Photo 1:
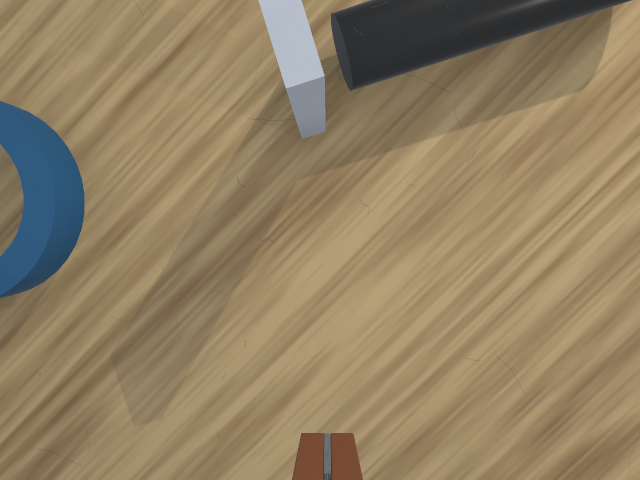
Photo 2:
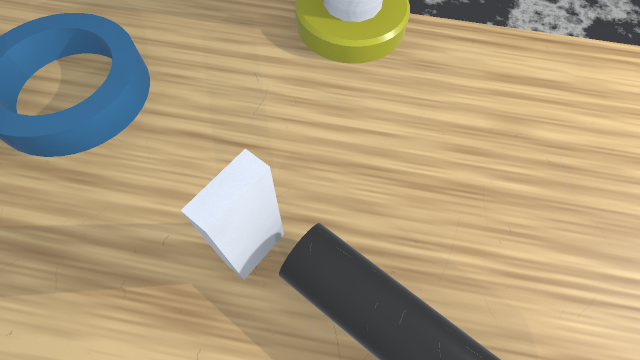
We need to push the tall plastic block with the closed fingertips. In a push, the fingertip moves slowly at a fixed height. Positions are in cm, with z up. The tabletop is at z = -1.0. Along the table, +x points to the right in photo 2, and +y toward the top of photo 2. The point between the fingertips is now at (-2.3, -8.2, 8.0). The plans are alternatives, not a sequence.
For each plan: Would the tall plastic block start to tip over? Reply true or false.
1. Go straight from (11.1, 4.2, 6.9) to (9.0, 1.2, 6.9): true
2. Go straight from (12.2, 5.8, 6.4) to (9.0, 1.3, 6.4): true
